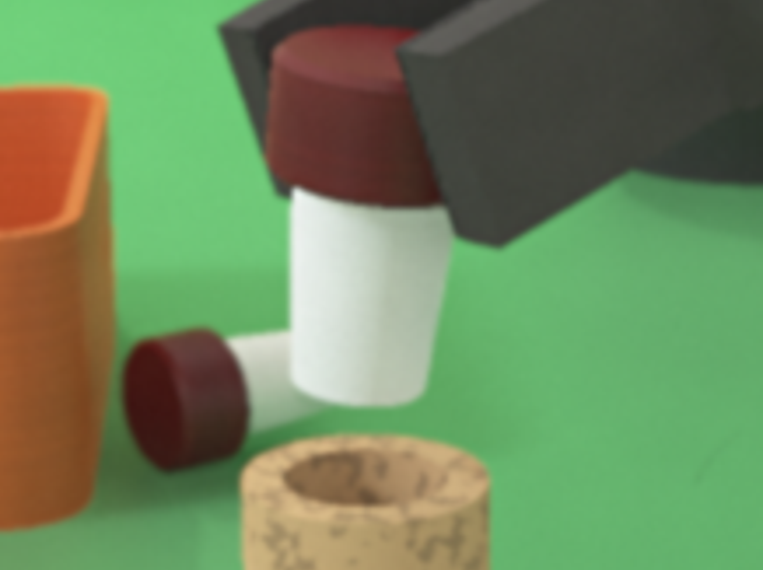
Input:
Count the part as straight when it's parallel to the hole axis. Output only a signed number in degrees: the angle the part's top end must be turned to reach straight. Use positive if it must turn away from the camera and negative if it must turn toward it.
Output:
3.5
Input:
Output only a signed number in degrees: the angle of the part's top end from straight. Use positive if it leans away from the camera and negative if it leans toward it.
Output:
-3.5
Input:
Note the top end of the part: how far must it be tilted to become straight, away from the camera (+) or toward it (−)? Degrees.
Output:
3.5°
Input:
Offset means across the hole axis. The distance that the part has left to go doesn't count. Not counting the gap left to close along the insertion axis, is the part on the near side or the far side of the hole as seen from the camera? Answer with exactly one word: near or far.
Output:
near
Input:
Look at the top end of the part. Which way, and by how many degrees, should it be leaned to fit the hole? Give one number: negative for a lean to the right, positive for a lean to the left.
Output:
+6.0°
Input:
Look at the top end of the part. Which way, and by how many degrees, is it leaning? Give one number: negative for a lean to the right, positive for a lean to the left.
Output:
-6.0°
